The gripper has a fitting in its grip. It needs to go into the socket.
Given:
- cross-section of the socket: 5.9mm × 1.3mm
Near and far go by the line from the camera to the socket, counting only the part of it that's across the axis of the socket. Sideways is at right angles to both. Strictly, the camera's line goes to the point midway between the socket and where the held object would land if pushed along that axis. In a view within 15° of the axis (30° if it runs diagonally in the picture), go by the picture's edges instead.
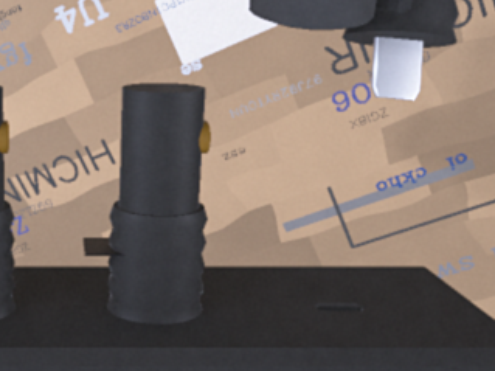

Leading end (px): [394, 98]
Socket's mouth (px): [340, 307]
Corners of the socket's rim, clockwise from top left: [316, 304], [360, 304], [365, 309], [320, 309]
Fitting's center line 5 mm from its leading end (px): [397, 54]
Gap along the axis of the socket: 28.5 mm
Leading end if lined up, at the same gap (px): [365, 91]
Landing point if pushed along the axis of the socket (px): [365, 326]
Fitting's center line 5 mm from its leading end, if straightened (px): [400, 54]
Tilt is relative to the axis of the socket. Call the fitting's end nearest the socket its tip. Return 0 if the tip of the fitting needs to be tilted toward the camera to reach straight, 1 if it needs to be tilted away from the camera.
1
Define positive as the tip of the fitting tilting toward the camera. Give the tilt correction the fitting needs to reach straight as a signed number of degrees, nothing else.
-16
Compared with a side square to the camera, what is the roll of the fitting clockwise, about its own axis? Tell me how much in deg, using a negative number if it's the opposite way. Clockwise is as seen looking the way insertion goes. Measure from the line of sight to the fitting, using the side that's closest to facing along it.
-30
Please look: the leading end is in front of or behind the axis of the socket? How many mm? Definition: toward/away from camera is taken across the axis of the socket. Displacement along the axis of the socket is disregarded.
3.8 mm in front
